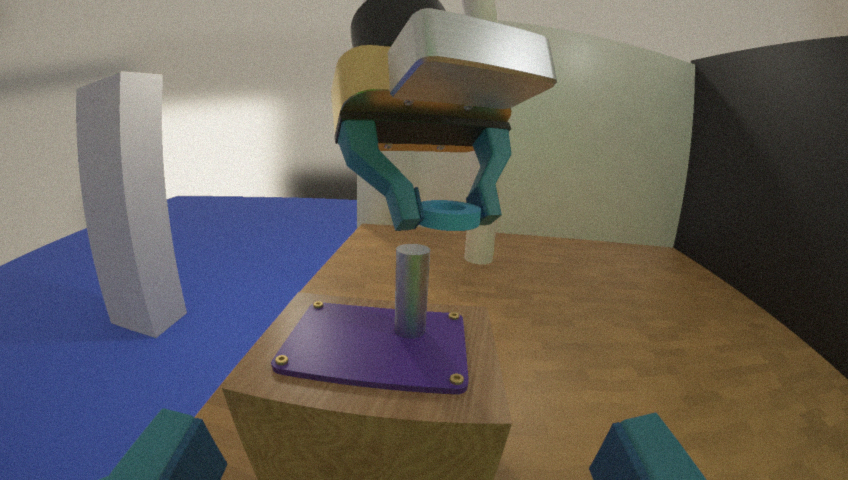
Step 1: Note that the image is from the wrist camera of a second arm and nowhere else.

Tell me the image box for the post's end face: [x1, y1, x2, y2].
[396, 243, 430, 255]
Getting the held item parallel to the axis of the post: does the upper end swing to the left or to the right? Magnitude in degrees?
0°
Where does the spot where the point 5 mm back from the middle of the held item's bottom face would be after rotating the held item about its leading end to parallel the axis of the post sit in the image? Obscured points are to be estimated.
(448, 212)
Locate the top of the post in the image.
(413, 249)
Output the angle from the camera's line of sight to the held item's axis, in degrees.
76
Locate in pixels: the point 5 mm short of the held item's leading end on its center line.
(448, 212)
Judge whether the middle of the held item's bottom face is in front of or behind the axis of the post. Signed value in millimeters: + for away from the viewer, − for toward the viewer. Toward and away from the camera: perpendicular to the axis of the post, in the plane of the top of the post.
8.4
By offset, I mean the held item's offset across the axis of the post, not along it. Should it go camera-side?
Yes.
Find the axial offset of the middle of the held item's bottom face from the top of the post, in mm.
12.5
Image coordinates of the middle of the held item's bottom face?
(447, 222)
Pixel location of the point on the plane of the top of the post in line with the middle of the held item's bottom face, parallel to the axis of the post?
(445, 245)
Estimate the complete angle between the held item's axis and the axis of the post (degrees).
0
